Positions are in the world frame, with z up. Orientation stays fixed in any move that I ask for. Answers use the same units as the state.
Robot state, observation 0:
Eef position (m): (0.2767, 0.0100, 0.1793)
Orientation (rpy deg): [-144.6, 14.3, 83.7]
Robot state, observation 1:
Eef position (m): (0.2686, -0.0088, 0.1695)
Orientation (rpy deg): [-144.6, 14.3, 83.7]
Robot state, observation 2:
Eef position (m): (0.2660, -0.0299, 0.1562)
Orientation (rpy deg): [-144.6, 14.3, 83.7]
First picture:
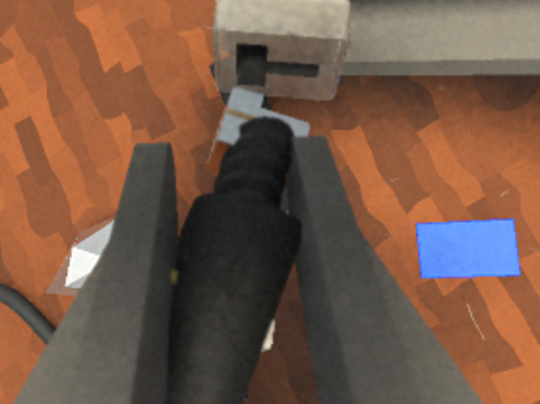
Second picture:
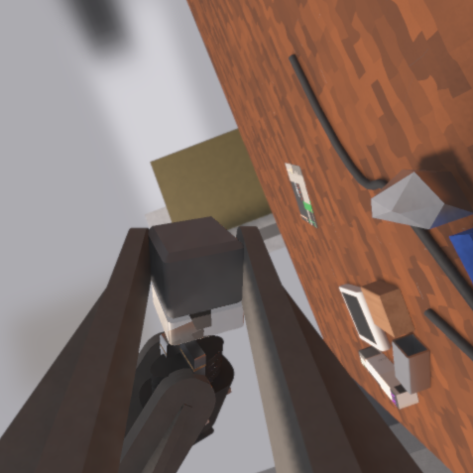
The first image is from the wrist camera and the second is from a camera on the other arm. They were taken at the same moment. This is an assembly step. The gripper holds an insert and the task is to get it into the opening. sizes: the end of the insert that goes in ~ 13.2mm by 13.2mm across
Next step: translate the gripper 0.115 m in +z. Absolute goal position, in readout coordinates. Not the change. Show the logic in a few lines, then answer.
Now at (0.2660, -0.0299, 0.1562)
Move by (0.0000, 0.0000, 0.1150)
x: 0.2660 + 0.0000 = 0.2660
y: -0.0299 + 0.0000 = -0.0299
z: 0.1562 + 0.1150 = 0.2712
Answer: (0.2660, -0.0299, 0.2712)
